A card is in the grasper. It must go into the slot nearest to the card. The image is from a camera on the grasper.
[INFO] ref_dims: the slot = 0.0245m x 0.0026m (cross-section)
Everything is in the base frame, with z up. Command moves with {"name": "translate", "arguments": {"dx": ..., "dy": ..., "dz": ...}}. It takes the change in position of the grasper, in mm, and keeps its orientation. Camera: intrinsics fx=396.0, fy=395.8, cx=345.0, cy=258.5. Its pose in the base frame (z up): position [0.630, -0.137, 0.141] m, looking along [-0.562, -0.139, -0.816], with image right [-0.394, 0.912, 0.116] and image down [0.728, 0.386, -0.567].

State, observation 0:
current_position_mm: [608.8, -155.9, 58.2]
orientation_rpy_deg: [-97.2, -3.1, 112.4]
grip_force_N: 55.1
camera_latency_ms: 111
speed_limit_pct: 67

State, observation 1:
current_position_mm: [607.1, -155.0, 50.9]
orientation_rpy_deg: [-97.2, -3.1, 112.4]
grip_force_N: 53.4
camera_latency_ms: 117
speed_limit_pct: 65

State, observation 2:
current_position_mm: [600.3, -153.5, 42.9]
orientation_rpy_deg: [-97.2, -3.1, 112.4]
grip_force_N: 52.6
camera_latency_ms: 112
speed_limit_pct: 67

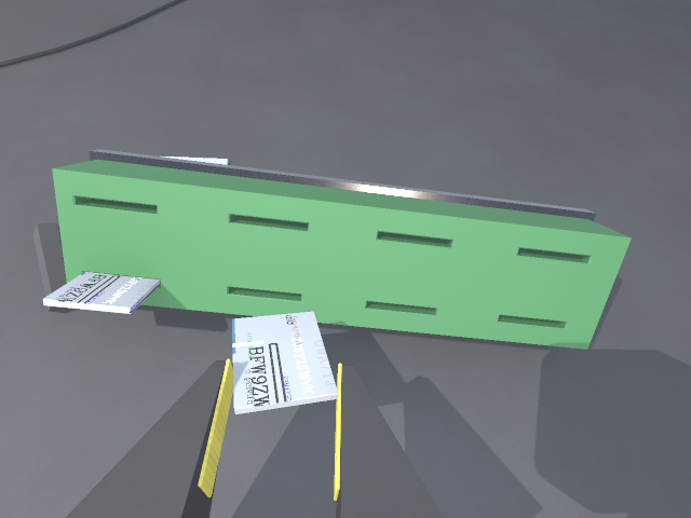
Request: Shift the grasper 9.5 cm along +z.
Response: {"name": "translate", "arguments": {"dx": 0.0, "dy": 0.0, "dz": 95.0}}
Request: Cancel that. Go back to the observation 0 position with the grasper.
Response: {"name": "translate", "arguments": {"dx": 8.5, "dy": -2.4, "dz": 15.3}}
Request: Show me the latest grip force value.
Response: 52.6 N
